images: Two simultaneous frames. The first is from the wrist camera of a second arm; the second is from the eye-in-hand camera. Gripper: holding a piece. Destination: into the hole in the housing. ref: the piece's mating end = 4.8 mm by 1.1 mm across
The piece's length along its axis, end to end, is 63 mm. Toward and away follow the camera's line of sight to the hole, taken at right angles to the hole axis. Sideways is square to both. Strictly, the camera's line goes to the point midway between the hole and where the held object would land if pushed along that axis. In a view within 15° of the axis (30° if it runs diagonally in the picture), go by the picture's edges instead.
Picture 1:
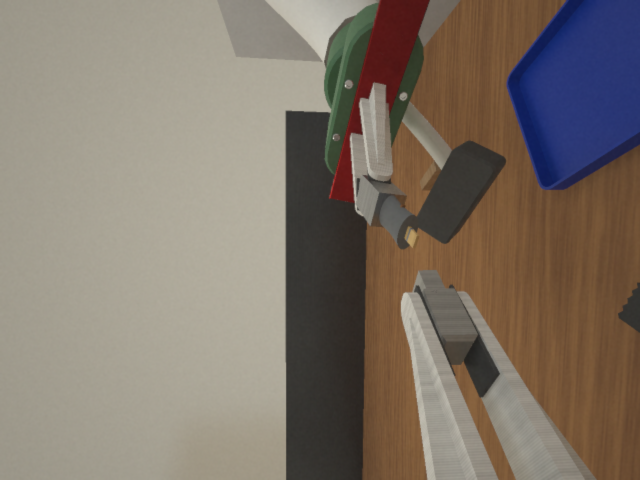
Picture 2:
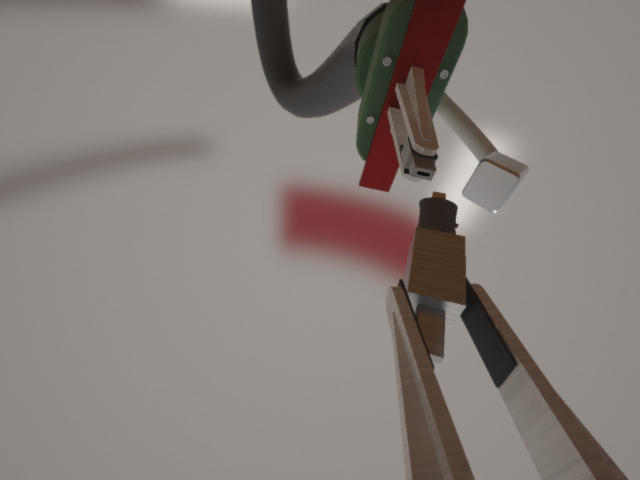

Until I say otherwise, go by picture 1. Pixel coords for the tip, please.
(416, 242)

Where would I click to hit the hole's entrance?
(423, 280)

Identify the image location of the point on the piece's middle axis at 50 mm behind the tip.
(370, 191)

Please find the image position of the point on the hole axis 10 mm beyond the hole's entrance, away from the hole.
(414, 257)

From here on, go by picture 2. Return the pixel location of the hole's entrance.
(423, 173)

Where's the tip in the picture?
(439, 193)

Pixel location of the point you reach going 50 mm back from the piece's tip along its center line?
(430, 308)

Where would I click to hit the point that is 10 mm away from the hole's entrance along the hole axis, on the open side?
(426, 187)

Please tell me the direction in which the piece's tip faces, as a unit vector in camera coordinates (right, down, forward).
[0.30, -0.71, 0.64]

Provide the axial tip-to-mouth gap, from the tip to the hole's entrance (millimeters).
13 mm

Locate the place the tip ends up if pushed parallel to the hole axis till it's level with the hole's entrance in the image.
(433, 174)

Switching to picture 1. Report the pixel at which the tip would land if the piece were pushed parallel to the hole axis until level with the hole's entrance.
(428, 270)

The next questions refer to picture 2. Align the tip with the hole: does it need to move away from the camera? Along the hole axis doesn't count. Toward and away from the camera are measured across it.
no

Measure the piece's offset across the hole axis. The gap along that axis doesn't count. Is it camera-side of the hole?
No.

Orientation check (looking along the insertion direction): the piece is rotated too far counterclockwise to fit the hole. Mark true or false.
True

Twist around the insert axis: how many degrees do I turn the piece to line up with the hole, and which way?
9°, clockwise

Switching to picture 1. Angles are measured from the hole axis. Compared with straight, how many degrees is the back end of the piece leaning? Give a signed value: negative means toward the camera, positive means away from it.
+5°

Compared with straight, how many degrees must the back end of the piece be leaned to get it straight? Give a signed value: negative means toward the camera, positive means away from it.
-5°
